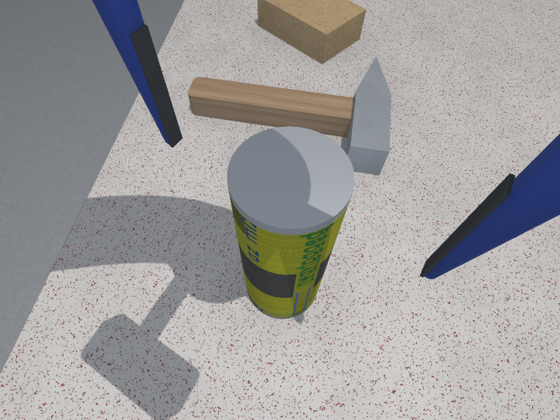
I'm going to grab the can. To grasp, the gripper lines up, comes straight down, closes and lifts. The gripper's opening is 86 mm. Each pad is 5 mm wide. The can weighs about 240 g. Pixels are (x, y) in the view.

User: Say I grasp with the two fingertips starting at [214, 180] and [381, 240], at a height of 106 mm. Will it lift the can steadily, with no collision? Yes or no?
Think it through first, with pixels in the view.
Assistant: Way in: clear.
The fingers overlap it by 28 mm from their tips.
Width at the pads: 52 mm
Once gripped, the pads press on it head-on.
Weight: about 240 g
Center of mass: [285, 243], 1 mm horizontally from the middle of where it's gripped
The pads can hold that.
Answer: Yes
